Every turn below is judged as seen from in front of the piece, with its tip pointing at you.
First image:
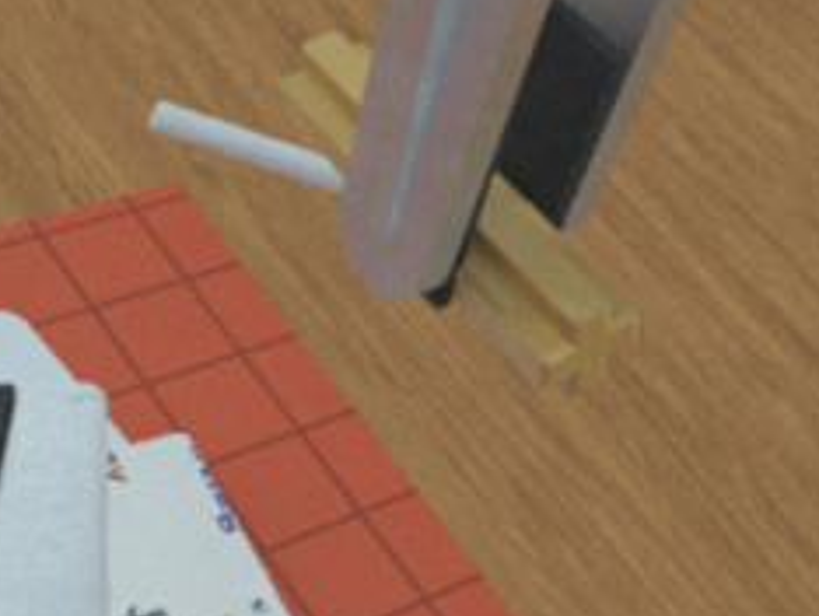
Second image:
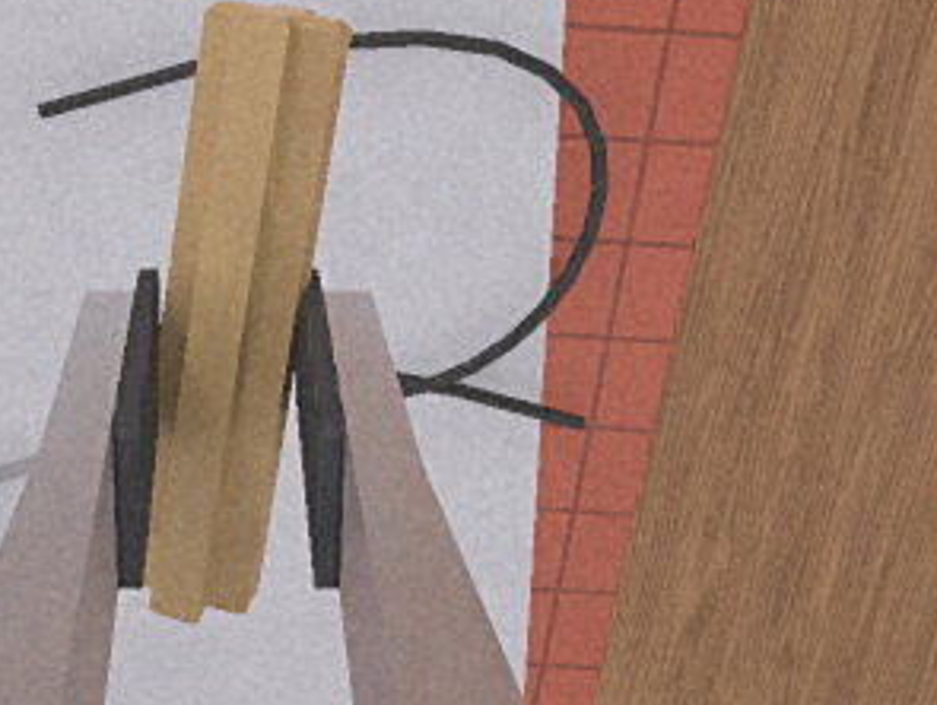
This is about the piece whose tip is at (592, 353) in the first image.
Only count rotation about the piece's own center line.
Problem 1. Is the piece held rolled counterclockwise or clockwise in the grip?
counterclockwise
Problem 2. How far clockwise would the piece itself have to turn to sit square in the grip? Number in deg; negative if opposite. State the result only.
+16
